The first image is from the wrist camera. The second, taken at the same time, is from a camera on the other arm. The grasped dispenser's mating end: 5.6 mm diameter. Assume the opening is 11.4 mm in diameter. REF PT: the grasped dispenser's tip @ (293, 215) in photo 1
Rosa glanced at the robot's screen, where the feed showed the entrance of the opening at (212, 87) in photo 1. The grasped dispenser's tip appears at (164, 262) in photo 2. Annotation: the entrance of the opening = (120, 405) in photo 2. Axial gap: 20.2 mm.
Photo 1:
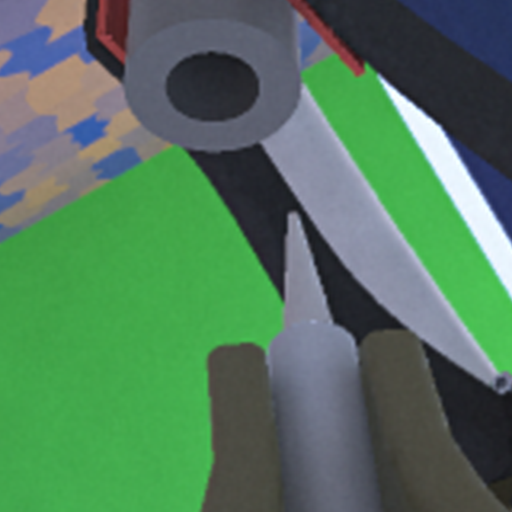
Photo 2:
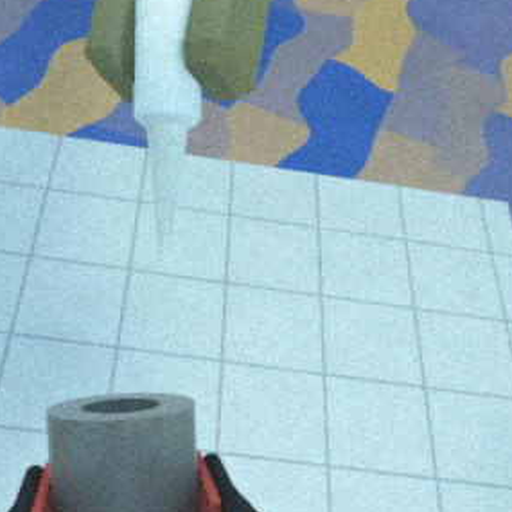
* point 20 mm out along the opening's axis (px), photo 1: (210, 209)
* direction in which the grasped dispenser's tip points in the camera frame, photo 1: [-0.03, -0.63, 0.78]
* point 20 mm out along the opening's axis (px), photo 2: (113, 266)
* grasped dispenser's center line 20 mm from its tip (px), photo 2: (167, 111)
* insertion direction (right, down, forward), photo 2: [0.04, 0.99, 0.12]
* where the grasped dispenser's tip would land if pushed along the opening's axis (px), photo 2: (171, 409)
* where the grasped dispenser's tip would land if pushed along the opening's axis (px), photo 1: (287, 92)

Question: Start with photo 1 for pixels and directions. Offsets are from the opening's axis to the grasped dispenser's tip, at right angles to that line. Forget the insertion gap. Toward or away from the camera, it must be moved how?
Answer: Toward the camera

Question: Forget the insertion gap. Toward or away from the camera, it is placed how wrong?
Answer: Too far away from the camera

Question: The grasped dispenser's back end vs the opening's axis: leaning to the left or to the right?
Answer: right

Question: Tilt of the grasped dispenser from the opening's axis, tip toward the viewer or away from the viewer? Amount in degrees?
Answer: 1.9 degrees away

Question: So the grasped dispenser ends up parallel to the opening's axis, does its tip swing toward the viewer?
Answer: yes
